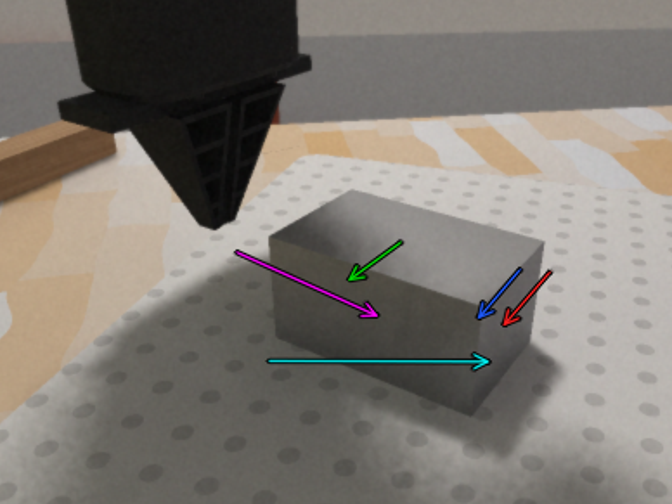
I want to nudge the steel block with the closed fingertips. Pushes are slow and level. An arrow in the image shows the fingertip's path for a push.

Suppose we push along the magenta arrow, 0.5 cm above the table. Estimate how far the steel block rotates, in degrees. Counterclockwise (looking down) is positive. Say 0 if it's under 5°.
0
